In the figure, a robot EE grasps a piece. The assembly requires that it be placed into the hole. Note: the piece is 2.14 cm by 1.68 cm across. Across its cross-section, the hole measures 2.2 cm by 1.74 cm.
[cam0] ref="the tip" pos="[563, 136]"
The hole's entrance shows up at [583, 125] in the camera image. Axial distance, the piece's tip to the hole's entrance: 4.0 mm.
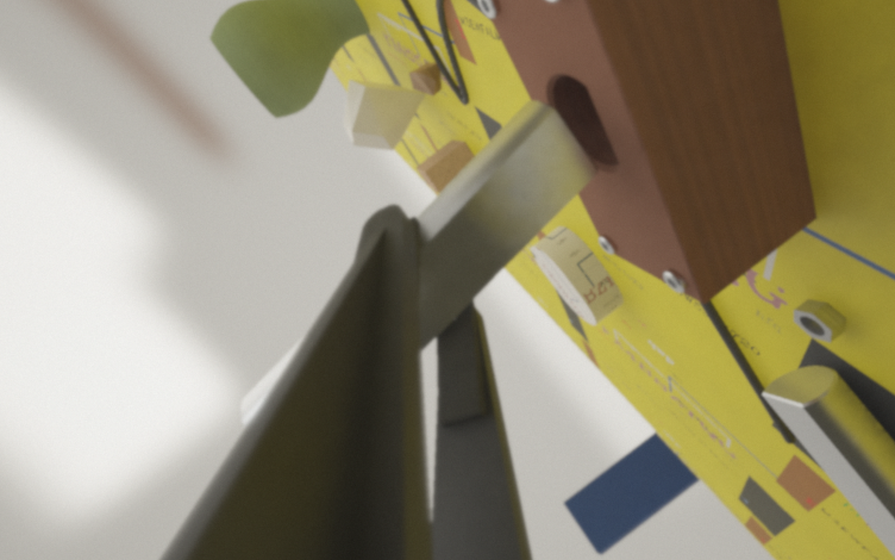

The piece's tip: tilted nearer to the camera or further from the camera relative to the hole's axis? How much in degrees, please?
3° nearer

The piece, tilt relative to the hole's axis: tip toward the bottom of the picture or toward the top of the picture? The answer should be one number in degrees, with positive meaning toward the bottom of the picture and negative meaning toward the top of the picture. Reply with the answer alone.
-9

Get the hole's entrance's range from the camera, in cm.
10.4 cm

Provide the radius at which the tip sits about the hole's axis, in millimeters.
2.0
